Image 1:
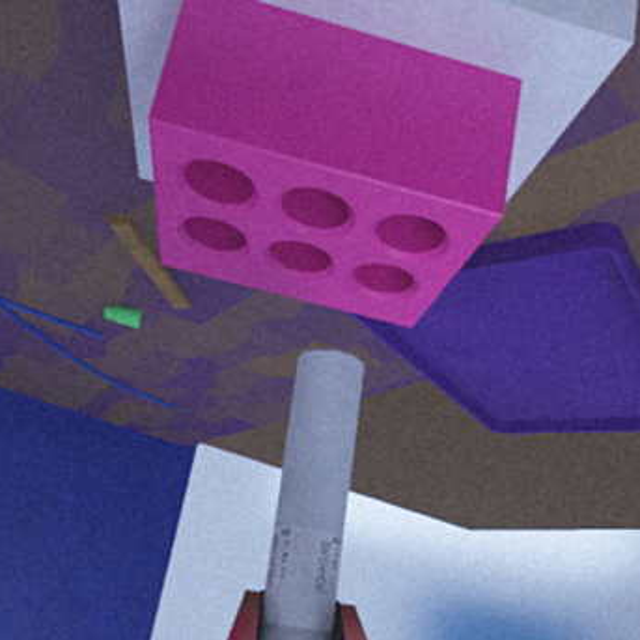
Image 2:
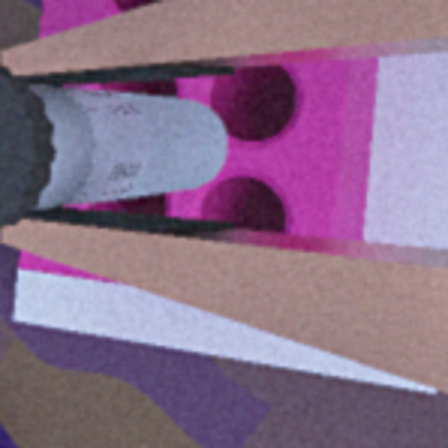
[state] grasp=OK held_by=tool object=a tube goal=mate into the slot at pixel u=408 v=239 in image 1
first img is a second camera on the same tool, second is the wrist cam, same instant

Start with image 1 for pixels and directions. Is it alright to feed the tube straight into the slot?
No. Swing the tube's rear end 3° left, pivoting on its tip. Move the tube 14.7 mm right. Then slide it straight in.
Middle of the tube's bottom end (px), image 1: (331, 360)
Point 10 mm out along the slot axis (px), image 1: (403, 270)
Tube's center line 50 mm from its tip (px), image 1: (306, 546)
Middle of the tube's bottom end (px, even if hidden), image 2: (184, 144)
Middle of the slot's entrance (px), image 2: (239, 218)
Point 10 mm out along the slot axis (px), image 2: (228, 219)
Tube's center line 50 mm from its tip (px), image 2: (88, 146)
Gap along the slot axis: 39.8 mm
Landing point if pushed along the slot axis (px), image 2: (236, 153)
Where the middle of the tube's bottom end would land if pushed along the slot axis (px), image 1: (357, 229)
